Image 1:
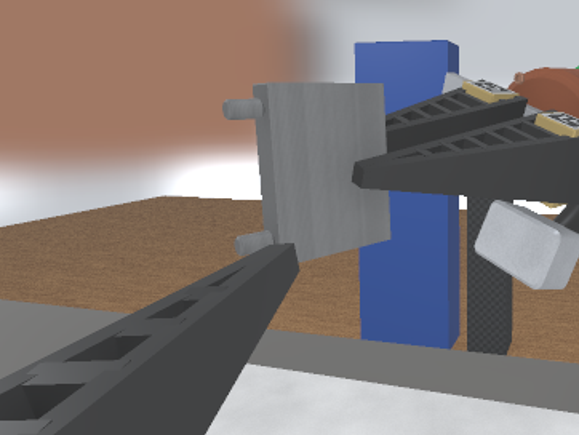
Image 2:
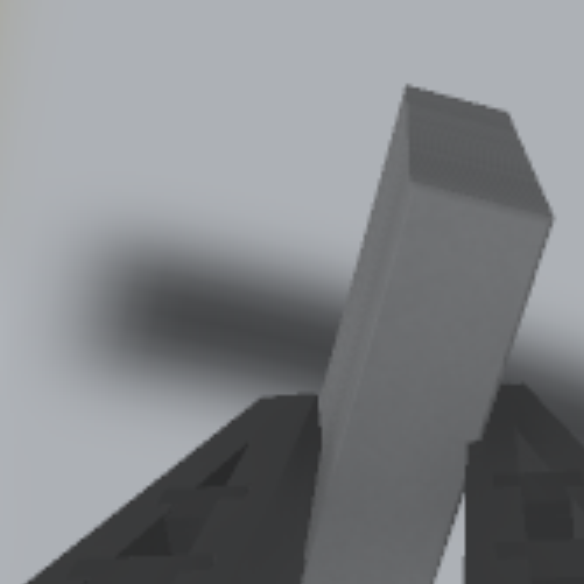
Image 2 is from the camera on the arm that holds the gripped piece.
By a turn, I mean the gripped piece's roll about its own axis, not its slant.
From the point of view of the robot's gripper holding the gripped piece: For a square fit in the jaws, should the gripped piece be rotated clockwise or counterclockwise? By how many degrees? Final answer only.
Counterclockwise, 20°
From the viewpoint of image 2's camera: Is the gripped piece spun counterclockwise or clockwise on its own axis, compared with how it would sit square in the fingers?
Clockwise
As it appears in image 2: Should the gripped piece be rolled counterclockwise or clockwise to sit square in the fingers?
Counterclockwise
